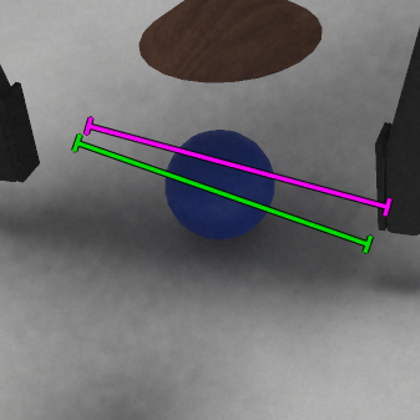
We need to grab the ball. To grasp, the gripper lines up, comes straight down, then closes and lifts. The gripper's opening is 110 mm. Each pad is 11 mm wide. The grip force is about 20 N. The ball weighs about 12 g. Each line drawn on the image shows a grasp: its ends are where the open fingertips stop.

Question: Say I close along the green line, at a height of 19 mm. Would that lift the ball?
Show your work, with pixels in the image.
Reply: Open fingertips: [77, 142] and [367, 244]
Way in: clear.
The fingers overlap it by 15 mm from their tips.
Width at the pads: 32 mm
Once gripped, the pads press on it about 10° from head-on.
Weight: about 12 g
Center of mass: [219, 184], 6 mm horizontally from the middle of where it's gripped
The pads can hold that.
Answer: Yes.
